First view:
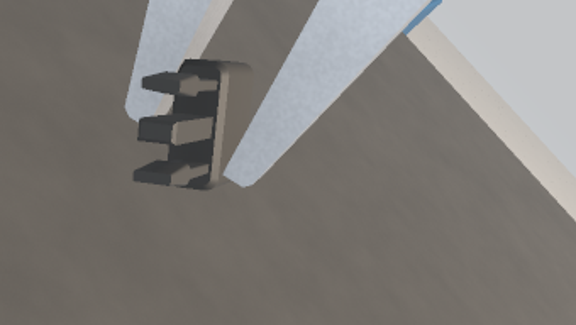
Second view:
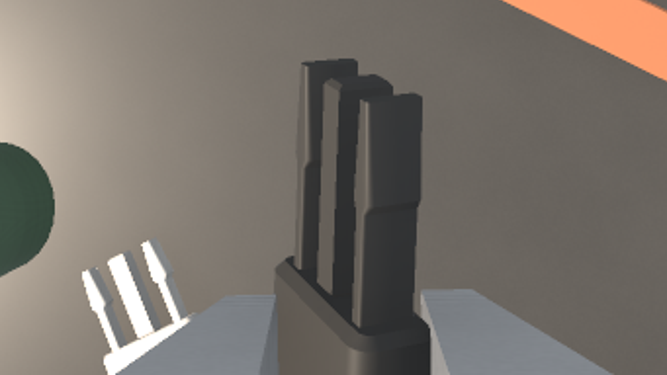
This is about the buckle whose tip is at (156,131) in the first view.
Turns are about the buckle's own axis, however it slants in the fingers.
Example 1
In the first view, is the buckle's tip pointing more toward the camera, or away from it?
toward
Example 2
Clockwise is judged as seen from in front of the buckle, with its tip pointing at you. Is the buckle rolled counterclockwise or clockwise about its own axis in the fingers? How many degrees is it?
counterclockwise, 25 degrees
